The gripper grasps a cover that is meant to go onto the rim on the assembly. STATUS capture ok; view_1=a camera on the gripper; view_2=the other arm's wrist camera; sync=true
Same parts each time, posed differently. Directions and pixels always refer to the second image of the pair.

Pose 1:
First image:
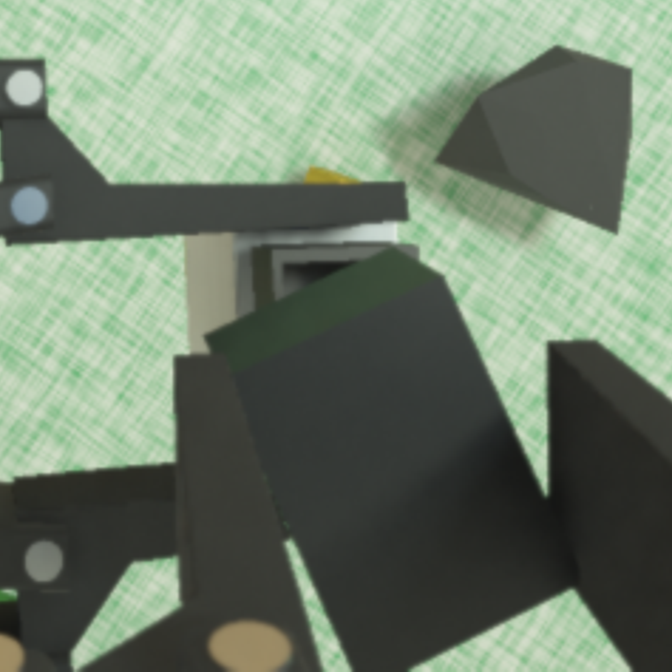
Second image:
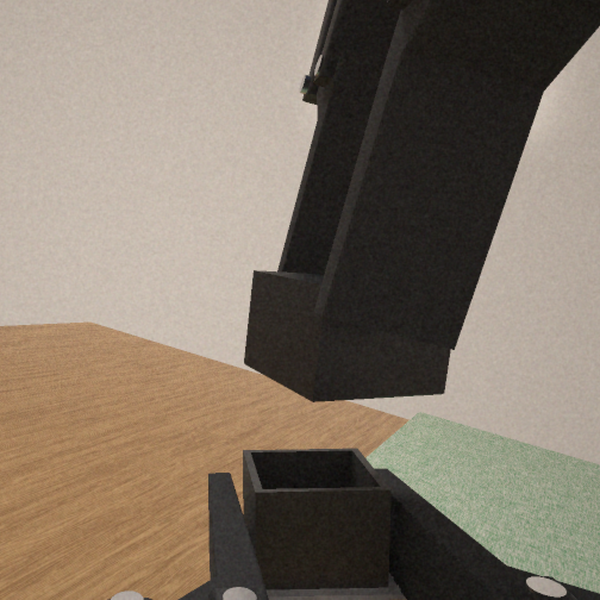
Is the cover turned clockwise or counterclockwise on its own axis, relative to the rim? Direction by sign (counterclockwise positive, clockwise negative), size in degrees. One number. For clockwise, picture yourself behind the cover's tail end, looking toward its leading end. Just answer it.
+22
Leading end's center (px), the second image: (339, 379)
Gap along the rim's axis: 20.7 mm

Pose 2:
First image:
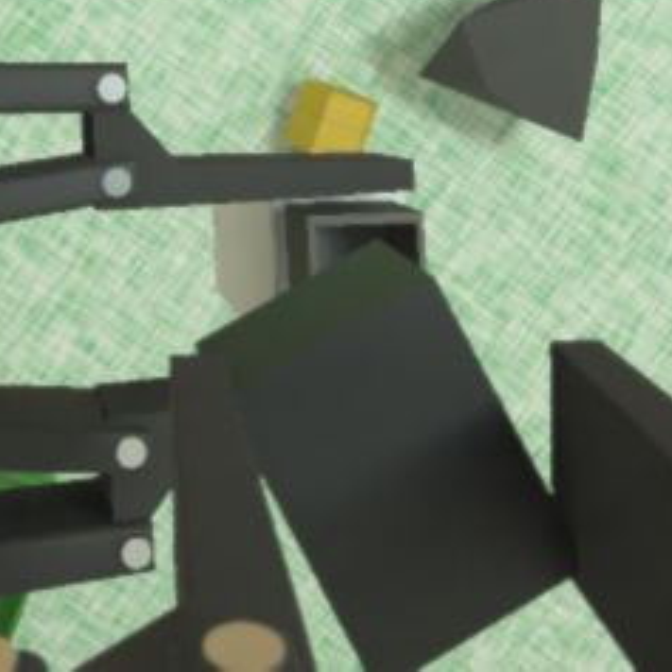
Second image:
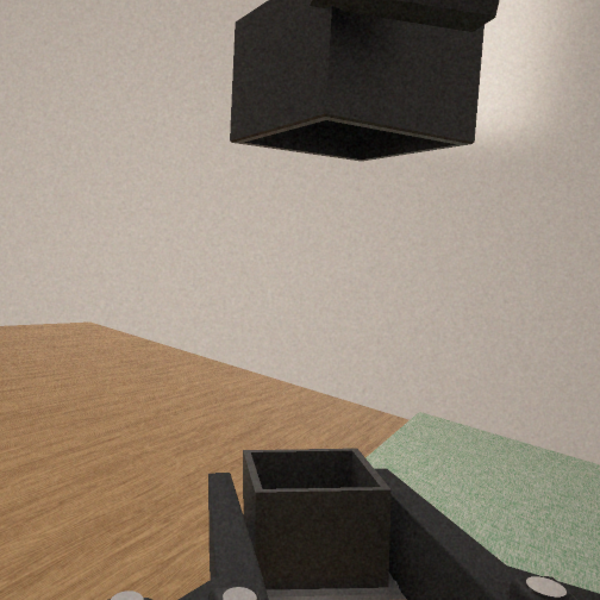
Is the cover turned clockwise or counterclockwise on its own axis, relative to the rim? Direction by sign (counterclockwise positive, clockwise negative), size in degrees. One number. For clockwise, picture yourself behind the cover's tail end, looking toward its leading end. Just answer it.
+27
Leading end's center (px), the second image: (347, 143)
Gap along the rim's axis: 64.2 mm

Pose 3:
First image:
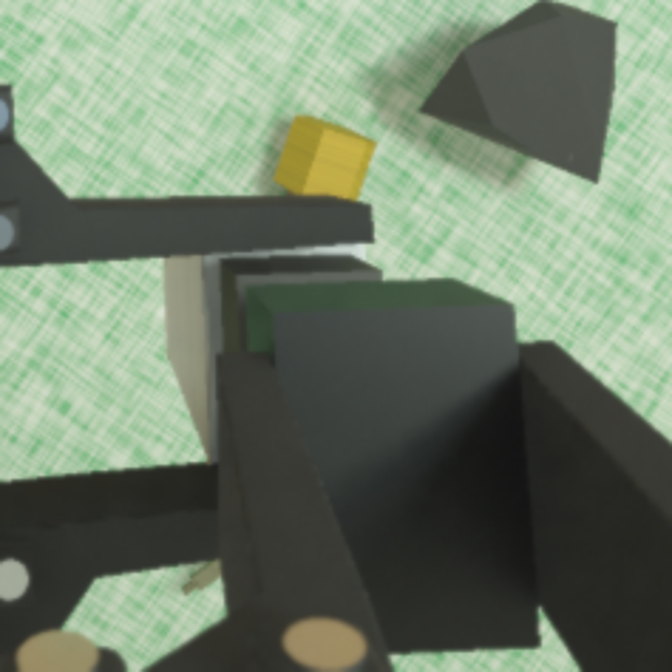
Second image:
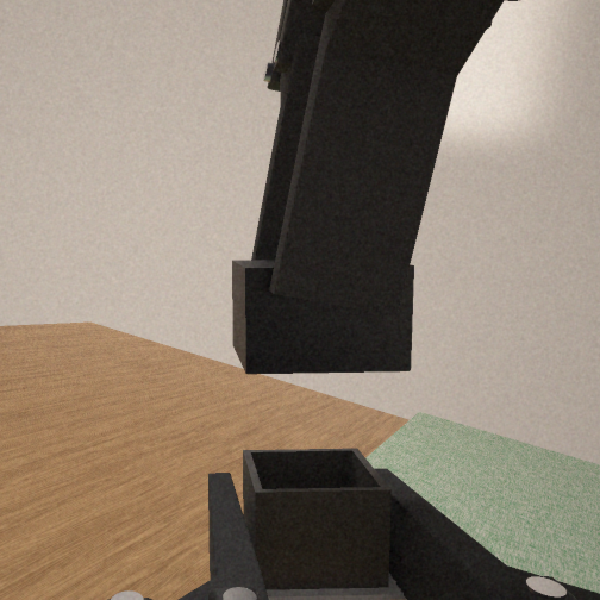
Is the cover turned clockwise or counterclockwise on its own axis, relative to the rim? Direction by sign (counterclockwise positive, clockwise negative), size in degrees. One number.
0
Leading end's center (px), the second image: (312, 357)
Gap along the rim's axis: 23.9 mm
